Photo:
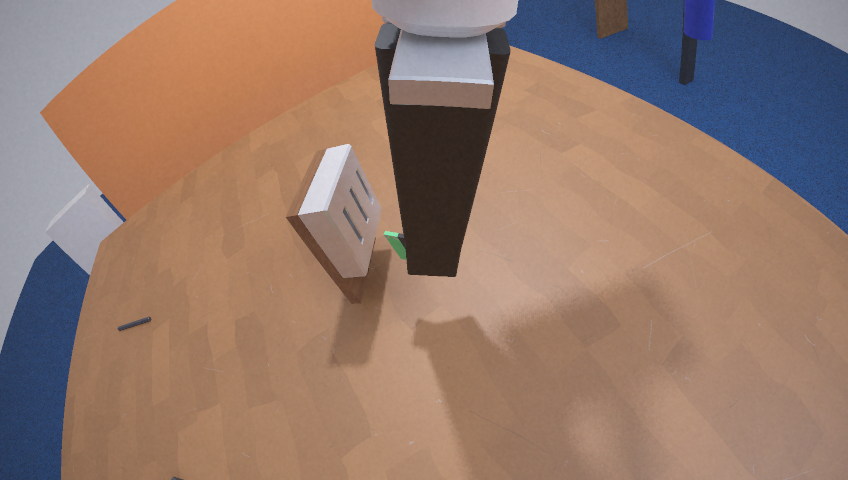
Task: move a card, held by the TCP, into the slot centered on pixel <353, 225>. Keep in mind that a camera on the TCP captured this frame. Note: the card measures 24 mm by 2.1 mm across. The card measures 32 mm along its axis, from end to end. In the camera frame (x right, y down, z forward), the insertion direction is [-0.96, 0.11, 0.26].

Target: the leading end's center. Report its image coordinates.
[393, 245]
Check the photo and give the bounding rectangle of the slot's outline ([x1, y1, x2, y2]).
[343, 207, 363, 243]
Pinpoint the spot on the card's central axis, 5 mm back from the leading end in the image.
[401, 247]
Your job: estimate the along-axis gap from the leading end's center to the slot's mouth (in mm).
23 mm
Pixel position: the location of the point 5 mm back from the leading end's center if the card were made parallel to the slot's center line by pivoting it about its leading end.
[402, 244]
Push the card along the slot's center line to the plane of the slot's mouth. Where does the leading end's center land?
[354, 249]
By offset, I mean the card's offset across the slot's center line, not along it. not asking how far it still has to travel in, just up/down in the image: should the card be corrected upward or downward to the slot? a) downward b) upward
b
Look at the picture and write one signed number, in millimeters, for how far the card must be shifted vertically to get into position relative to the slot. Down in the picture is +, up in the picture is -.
-13 mm
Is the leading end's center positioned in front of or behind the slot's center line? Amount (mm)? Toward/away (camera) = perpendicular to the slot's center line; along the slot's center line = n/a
In front, 3 mm
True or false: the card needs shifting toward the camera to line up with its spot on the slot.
False
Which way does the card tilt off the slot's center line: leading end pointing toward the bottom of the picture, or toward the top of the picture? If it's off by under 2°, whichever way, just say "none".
Up
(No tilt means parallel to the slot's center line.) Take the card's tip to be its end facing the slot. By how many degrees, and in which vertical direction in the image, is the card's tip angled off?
14° up
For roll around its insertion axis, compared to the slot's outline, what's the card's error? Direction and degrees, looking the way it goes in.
Counterclockwise 7°
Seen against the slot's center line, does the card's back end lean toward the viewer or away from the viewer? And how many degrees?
Toward, 13°
